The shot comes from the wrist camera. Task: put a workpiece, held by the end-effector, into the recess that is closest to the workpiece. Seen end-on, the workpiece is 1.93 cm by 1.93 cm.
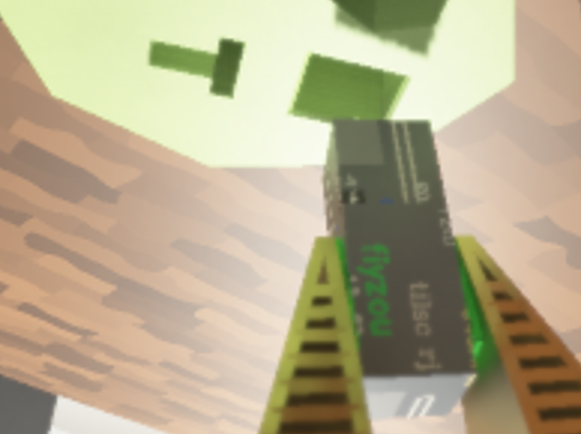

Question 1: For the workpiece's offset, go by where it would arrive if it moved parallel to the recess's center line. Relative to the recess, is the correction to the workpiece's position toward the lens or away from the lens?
Away from the lens

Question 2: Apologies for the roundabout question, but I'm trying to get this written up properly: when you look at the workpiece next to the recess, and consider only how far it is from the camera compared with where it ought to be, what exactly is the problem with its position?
It's too close to the camera

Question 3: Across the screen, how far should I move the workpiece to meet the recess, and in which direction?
6.8 mm to the left

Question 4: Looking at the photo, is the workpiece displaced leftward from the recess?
No

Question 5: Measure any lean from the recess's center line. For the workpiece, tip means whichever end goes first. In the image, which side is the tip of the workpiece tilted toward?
Left

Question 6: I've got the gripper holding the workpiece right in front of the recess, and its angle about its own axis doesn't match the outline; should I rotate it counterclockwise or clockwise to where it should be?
Rotate it 7° clockwise.

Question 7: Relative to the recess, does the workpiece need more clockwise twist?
Yes.

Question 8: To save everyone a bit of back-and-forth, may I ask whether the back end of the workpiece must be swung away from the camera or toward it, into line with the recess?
Away

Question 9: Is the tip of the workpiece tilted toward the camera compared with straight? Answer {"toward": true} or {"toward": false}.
{"toward": false}
